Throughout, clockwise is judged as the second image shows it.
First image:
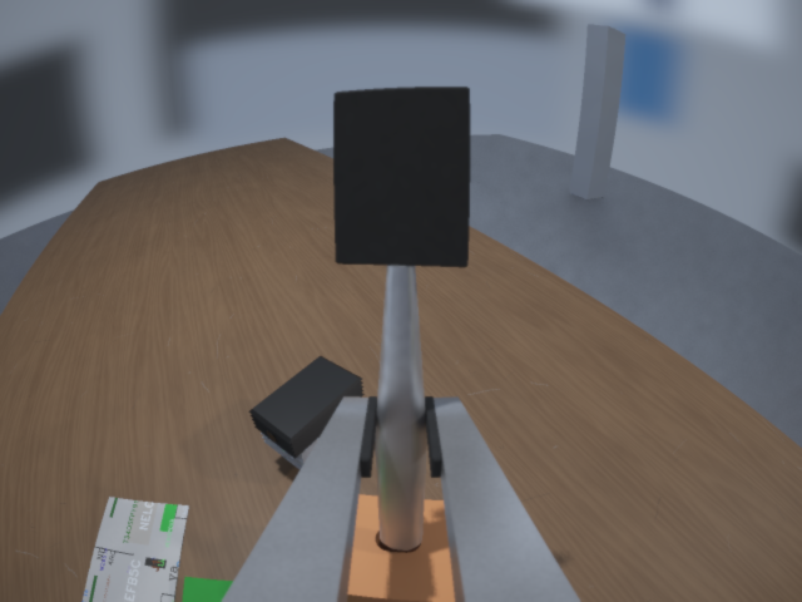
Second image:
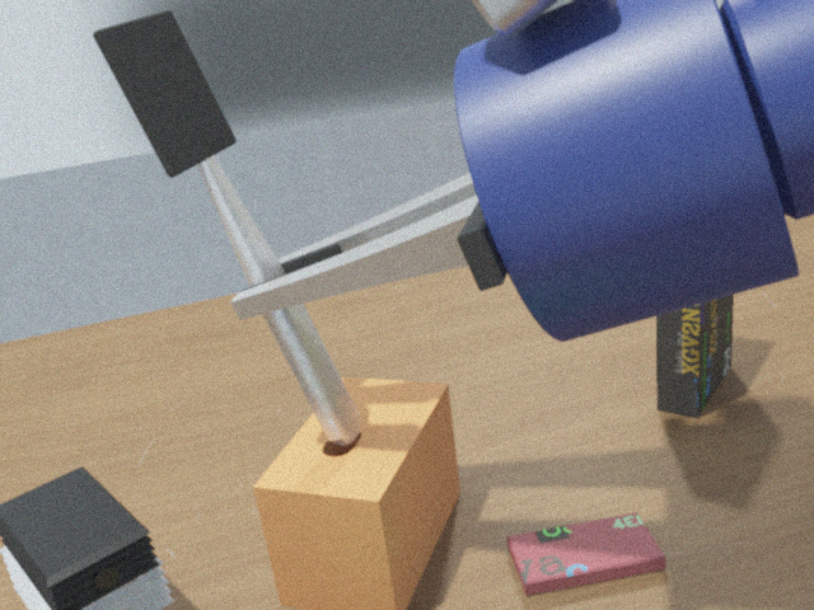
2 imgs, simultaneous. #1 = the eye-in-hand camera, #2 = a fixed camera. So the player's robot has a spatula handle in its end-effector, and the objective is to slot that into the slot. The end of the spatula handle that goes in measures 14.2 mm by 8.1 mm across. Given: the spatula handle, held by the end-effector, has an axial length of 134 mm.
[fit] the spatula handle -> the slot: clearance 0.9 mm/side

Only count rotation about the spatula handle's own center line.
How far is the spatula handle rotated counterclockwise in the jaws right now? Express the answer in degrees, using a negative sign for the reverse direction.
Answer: -8
